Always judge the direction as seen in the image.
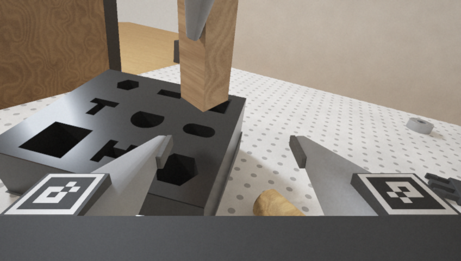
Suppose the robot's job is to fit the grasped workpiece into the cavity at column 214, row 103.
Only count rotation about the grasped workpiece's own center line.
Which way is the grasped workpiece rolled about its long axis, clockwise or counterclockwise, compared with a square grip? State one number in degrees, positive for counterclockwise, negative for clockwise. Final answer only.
-30
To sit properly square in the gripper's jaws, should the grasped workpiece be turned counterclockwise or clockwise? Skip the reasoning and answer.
Counterclockwise
